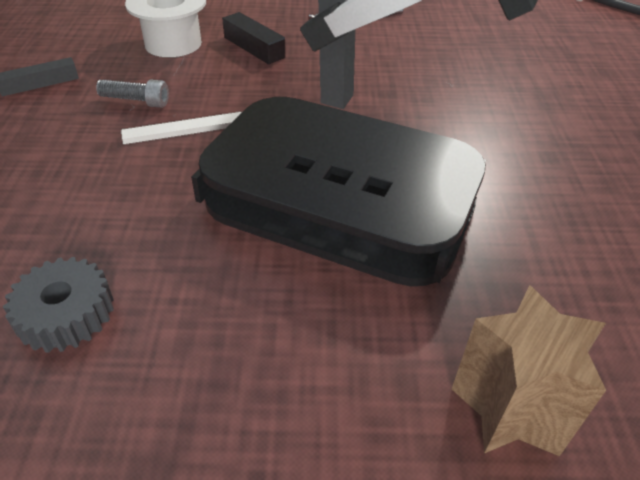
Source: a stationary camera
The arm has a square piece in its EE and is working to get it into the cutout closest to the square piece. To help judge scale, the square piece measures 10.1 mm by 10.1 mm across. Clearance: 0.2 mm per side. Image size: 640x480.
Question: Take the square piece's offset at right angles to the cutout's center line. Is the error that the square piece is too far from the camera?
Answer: Yes
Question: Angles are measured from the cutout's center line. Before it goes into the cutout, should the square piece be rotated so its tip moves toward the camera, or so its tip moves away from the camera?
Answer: It should be rotated so its tip moves toward the camera.
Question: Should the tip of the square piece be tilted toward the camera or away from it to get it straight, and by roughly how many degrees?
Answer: Toward the camera, 5.8°
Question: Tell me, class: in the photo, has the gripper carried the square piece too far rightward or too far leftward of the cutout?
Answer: It has carried it too far leftward.
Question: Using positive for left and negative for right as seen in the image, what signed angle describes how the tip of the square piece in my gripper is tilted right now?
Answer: -1.9°
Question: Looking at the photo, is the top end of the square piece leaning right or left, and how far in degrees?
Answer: Left, 1.9°
